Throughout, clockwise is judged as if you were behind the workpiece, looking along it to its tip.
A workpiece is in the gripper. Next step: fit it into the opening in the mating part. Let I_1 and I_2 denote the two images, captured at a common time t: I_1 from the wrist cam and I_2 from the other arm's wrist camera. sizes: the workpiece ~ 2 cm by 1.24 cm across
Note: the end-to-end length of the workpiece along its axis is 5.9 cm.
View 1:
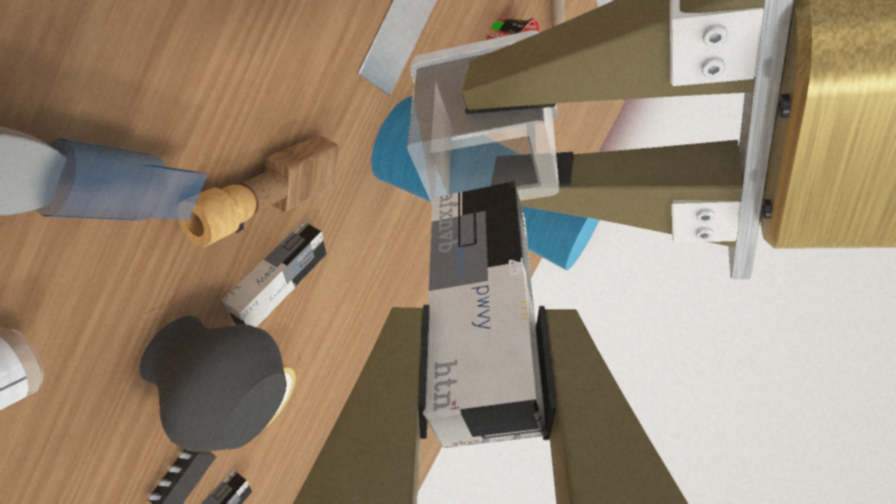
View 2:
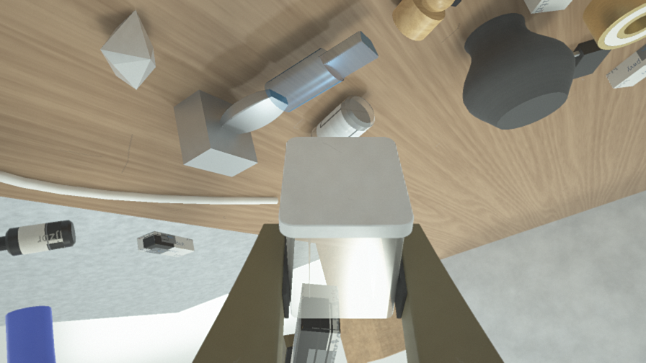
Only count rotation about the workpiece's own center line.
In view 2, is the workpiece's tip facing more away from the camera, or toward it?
toward

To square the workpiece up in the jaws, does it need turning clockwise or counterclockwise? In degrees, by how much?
15 deg clockwise
